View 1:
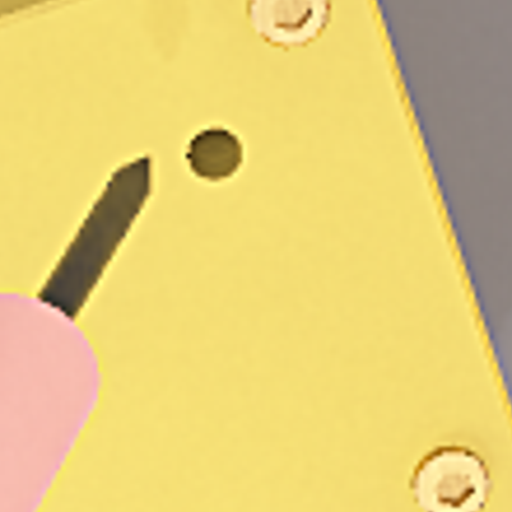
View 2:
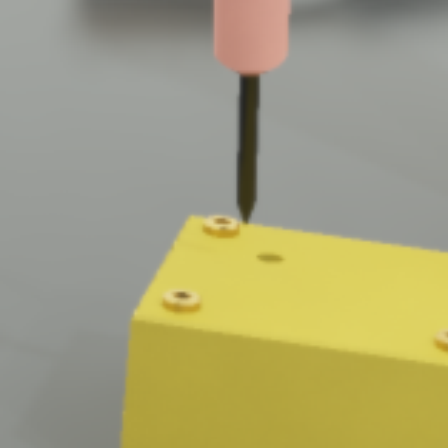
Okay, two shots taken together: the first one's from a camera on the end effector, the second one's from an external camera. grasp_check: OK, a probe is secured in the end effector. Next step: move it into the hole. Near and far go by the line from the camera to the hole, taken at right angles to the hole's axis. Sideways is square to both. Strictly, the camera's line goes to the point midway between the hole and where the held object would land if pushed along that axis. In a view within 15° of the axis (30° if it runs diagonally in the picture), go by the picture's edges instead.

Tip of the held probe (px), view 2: [245, 224]
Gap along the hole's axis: 6 mm
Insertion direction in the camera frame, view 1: [0.02, -0.27, 0.96]
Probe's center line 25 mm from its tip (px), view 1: [37, 338]
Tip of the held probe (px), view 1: [147, 158]
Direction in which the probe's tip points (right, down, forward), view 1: [0.36, -0.37, 0.85]
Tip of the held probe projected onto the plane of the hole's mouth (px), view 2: [241, 264]
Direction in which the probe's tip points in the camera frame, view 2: [-0.05, 0.65, 0.76]
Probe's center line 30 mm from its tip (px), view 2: [250, 41]
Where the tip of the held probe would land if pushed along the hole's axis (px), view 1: [138, 131]
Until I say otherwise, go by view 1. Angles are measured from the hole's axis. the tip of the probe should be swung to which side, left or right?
left
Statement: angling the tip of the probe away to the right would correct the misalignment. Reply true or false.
false
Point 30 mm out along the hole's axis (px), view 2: [291, 40]
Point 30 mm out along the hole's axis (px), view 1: [281, 321]
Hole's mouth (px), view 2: [270, 258]
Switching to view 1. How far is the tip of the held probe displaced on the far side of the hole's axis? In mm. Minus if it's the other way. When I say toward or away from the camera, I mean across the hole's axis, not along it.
-3
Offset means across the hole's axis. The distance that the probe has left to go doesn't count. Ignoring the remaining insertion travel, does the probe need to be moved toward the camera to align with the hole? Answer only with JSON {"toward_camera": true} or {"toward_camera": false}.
{"toward_camera": false}
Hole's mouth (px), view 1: [214, 154]
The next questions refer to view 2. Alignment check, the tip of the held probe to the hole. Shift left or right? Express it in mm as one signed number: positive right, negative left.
4
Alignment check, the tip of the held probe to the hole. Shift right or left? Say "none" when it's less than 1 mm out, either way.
Right
